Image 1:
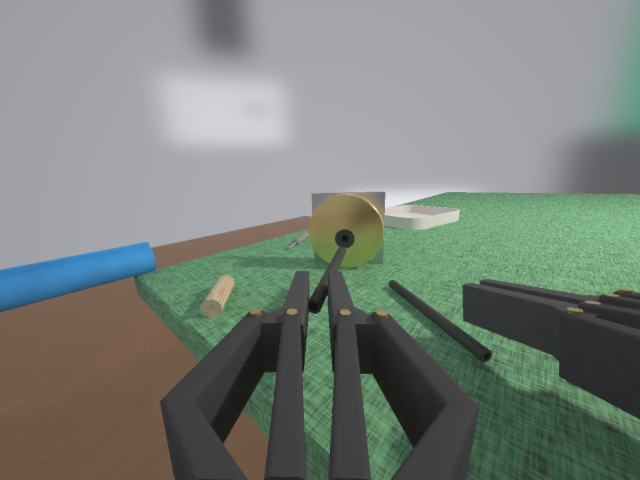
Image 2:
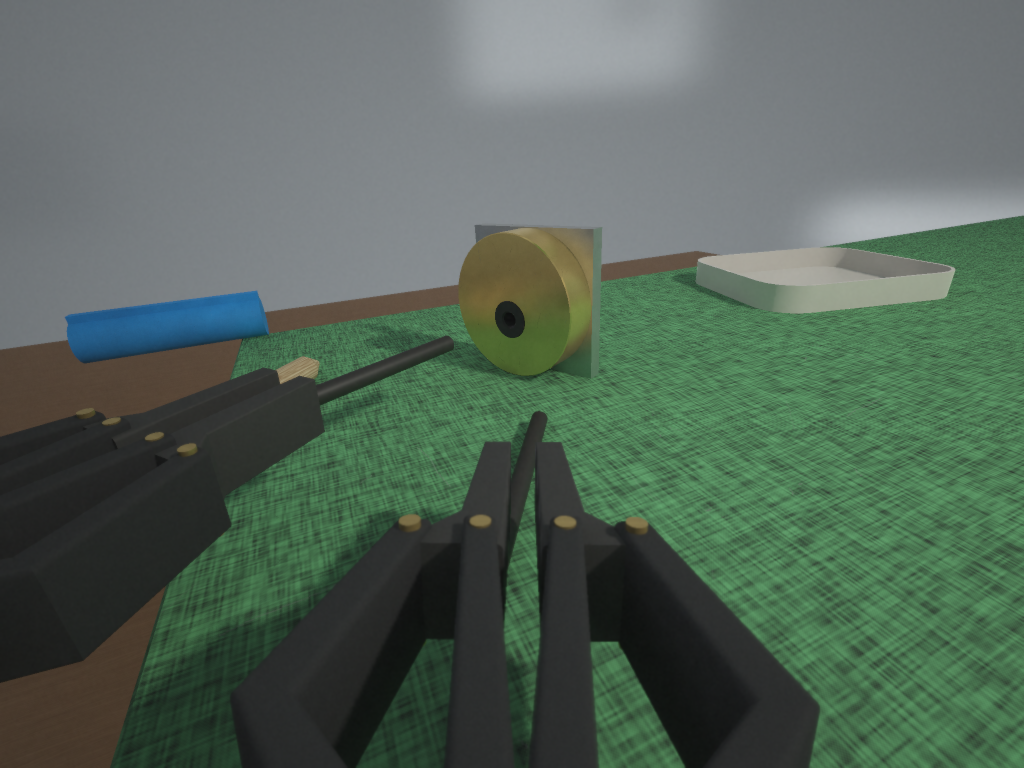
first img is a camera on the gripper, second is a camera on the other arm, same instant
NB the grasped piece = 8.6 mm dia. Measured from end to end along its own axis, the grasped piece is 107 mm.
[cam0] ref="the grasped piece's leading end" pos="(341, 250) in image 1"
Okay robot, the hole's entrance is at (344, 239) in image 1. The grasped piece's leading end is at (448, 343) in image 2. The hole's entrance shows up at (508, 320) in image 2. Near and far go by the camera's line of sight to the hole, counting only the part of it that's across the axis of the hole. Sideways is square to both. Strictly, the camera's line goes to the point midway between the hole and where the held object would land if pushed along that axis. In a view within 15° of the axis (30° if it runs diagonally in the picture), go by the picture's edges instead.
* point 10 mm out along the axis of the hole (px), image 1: (343, 241)
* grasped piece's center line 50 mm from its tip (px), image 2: (369, 374)
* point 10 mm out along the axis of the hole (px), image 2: (498, 324)
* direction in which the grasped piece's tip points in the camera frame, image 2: [0.63, -0.35, 0.70]
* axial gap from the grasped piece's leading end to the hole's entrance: 56 mm
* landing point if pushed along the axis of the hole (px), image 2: (514, 316)
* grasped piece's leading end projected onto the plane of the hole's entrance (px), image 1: (348, 236)
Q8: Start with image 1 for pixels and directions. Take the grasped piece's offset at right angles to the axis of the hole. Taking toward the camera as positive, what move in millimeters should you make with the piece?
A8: -5 mm
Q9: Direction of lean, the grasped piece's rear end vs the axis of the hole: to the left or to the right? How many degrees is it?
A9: 0 deg
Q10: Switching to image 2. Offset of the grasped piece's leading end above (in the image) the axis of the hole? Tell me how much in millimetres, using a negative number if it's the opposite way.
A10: +1
